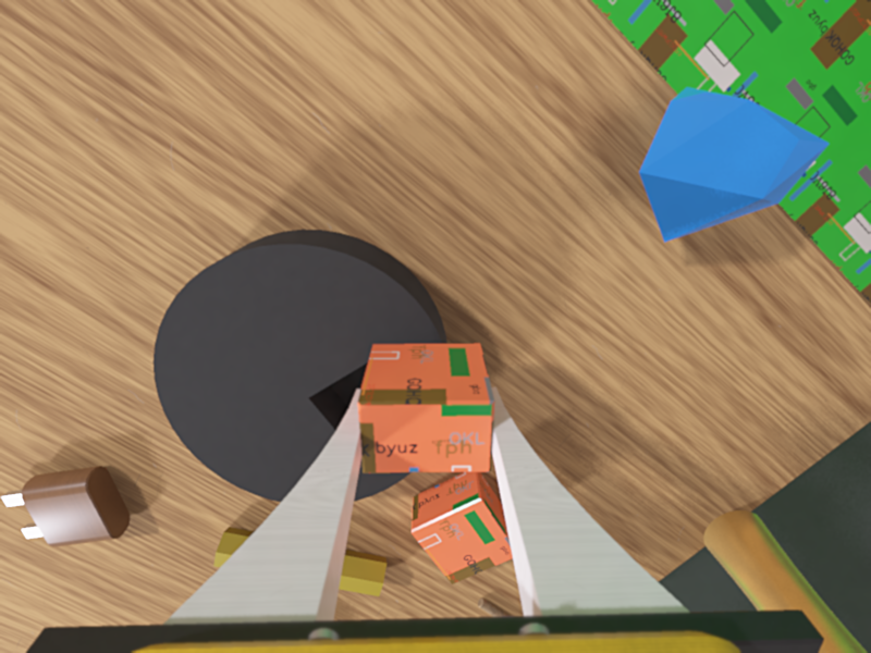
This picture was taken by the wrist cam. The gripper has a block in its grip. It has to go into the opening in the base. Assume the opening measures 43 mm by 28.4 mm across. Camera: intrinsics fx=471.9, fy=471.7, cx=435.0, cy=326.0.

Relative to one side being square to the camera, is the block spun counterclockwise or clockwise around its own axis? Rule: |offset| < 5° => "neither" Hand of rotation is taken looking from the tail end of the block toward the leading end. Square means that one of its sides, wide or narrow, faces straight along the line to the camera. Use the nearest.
neither
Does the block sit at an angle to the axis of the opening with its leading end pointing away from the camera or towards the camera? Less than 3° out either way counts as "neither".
neither
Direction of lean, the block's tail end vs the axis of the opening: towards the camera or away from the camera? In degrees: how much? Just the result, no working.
away, 0.1°
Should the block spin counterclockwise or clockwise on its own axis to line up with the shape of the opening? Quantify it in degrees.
counterclockwise, 32.2°
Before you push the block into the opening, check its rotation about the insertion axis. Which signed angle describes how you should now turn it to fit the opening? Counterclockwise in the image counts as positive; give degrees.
+32.2°
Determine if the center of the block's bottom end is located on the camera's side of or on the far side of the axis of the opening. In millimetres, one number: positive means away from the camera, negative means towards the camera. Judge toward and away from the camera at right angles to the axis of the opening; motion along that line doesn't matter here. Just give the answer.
-22.0
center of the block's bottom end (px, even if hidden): (427, 373)
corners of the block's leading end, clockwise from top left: (375, 345), (477, 344), (475, 399), (378, 400)
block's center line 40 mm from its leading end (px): (426, 432)
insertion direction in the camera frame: [-0.02, -0.36, 0.93]
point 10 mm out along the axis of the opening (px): (365, 410)
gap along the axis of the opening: 13.4 mm
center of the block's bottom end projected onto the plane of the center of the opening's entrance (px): (427, 358)
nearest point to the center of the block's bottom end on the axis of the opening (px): (364, 415)
